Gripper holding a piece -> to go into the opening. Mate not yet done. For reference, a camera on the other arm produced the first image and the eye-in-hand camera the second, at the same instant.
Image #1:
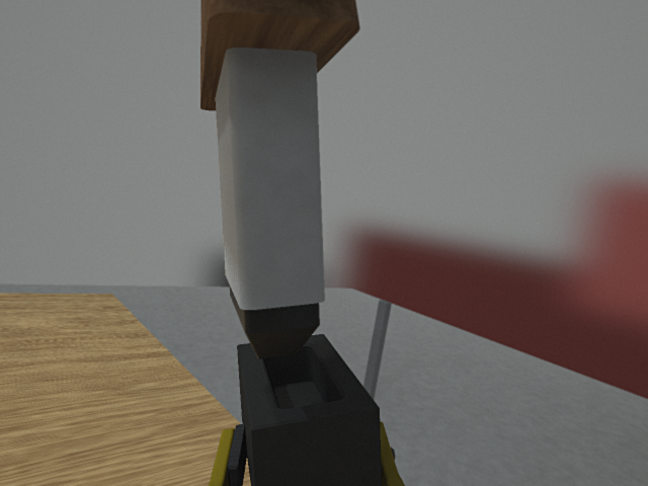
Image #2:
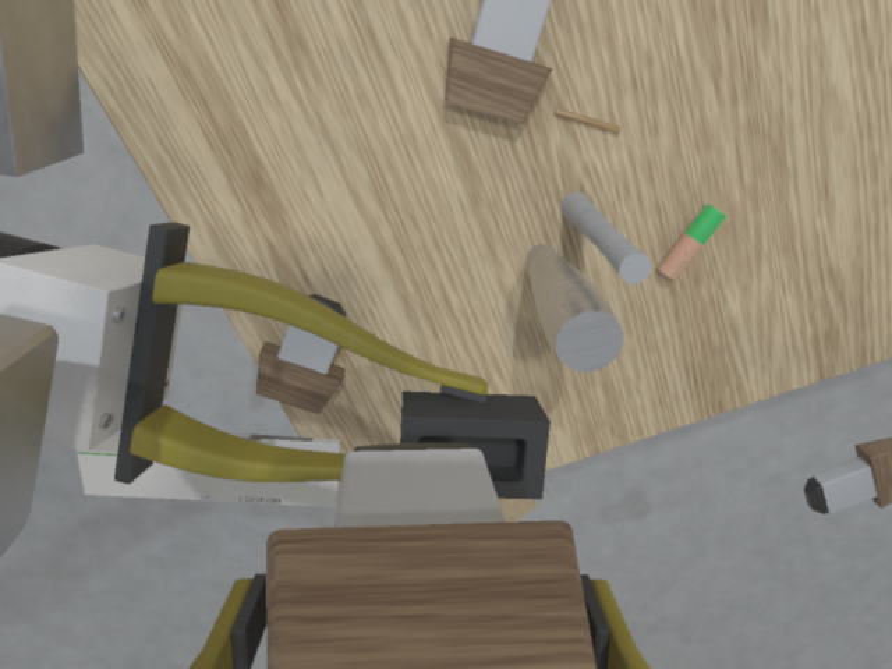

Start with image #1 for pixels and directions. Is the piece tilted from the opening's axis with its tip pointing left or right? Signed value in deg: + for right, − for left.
-0.4
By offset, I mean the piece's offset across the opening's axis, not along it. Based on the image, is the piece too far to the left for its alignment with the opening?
Yes
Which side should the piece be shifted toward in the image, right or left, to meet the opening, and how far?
Right, 5.4 mm
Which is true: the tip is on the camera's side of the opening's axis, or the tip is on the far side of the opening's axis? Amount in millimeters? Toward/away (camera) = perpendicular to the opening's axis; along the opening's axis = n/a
Camera's side, 19.0 mm
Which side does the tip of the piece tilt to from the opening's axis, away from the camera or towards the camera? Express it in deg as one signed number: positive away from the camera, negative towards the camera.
-2.1
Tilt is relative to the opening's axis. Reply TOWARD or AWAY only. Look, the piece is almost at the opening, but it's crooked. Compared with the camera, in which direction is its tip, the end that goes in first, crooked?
TOWARD
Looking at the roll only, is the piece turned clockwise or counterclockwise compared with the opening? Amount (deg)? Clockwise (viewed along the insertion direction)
Counterclockwise, 2.2°
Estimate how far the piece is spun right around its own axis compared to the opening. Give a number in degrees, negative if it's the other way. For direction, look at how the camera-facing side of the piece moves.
2.2
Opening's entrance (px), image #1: (297, 370)
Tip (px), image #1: (270, 340)
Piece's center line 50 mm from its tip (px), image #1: (256, 71)
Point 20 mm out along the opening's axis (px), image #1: (293, 289)
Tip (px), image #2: (412, 455)
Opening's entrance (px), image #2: (471, 460)
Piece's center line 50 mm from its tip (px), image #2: (423, 574)
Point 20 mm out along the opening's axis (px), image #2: (479, 493)
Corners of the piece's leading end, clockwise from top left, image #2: (379, 443), (445, 442), (444, 466), (379, 467)
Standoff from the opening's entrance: 15.1 mm
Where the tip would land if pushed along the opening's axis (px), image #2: (412, 432)
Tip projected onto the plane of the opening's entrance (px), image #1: (274, 414)
